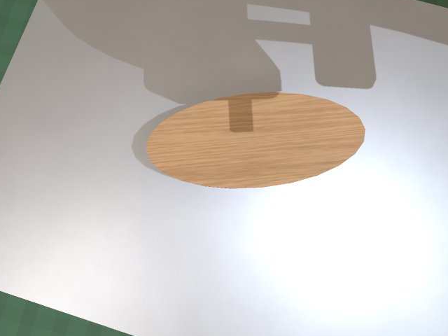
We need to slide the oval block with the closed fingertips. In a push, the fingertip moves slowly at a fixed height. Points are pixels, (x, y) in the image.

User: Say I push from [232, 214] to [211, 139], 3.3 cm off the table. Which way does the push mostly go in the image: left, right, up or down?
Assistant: up

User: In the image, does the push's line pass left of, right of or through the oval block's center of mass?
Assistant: Left of it

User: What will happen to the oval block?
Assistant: It slides, and turns clockwise by about 30° (seen from above).
